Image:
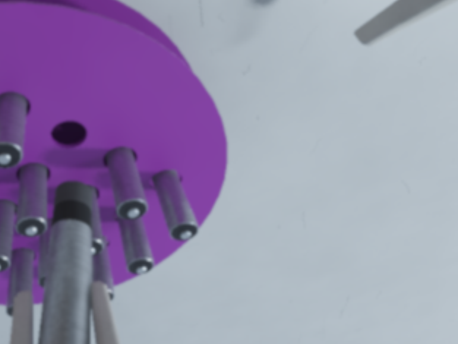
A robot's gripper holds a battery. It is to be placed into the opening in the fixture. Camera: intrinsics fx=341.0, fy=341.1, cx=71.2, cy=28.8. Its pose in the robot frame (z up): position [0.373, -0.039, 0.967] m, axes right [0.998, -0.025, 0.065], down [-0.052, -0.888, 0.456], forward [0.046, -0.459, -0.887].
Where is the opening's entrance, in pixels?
(68, 134)
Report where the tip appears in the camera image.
(73, 191)
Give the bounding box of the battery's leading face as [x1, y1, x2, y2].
[56, 179, 91, 202]
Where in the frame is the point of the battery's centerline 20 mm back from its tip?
(68, 267)
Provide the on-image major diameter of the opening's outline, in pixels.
37
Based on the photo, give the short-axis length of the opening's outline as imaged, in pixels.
27
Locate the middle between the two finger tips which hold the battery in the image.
(61, 292)
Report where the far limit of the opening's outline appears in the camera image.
(70, 148)
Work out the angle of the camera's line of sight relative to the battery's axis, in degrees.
54
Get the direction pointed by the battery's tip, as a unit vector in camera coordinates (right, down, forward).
[0.06, -0.48, 0.88]
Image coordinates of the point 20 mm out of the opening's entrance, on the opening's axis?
(72, 181)
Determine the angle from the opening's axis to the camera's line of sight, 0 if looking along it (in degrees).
45
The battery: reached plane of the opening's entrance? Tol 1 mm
No
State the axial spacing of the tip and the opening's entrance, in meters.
0.0279
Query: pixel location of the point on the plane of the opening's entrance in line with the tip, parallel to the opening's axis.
(68, 123)
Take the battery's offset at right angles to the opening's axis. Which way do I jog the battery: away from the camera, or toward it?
away
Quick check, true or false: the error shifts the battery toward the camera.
True
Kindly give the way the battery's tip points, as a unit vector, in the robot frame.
[0.13, 0.02, -0.99]
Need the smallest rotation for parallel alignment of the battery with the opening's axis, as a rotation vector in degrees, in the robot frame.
[-1, 7, 0]
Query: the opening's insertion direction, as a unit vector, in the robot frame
[0.00, 0.00, -1.00]
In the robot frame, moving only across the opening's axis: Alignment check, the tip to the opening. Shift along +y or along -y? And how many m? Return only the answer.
0.0056 m -y
